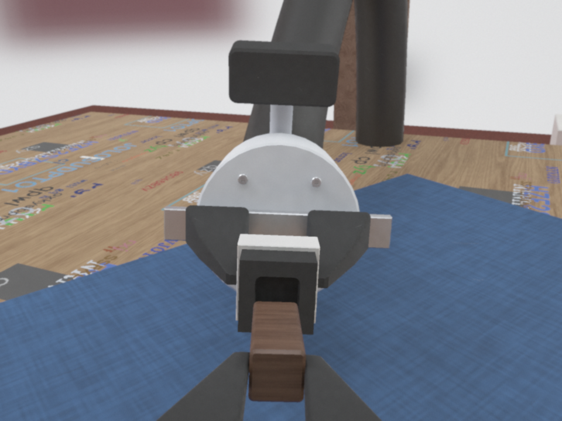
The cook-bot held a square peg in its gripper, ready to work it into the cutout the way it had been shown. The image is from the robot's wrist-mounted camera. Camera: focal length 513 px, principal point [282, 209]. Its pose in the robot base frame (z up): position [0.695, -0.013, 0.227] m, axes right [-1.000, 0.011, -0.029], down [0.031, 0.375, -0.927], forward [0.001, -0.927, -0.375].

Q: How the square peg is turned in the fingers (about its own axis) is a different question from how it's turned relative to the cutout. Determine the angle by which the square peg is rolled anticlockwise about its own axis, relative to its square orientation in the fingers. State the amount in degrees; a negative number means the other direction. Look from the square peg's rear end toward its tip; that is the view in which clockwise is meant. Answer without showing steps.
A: 0

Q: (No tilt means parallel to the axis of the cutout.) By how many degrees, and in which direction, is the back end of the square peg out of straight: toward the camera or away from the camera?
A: 4°, toward the camera

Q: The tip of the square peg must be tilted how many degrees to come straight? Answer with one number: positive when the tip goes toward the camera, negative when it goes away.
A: +4°

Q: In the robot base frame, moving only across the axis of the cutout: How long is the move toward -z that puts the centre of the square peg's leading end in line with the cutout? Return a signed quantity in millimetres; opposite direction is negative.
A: 0.1

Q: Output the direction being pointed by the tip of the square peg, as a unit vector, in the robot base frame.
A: [0.02, -0.97, -0.22]

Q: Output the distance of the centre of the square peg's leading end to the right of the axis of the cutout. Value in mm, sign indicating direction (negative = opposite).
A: -0.5

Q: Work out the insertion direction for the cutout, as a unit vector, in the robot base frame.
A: [0.00, -0.99, -0.15]

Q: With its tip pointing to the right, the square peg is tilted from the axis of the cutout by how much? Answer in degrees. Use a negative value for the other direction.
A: -1

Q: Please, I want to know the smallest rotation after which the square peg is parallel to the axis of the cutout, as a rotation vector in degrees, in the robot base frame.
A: [-4, 0, -1]

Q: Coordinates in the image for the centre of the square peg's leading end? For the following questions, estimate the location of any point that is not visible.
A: [274, 322]

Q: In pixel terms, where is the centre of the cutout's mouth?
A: [277, 298]

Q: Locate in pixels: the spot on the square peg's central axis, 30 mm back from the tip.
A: [276, 372]

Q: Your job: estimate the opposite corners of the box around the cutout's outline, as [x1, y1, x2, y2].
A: [254, 276, 300, 319]

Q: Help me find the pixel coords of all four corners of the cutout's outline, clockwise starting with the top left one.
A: [255, 276], [300, 277], [298, 319], [254, 318]

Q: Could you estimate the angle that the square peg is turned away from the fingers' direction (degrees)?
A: 8°

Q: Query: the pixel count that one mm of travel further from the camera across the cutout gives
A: 3.0

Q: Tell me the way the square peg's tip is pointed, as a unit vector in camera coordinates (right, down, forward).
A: [-0.03, -0.16, 0.99]

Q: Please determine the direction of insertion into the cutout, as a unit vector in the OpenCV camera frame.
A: [-0.01, -0.23, 0.97]

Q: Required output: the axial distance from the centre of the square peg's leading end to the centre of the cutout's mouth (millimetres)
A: 17.2 mm

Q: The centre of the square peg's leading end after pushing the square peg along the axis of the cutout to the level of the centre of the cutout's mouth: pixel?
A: [275, 297]

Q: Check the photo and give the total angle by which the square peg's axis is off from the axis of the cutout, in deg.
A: 4°
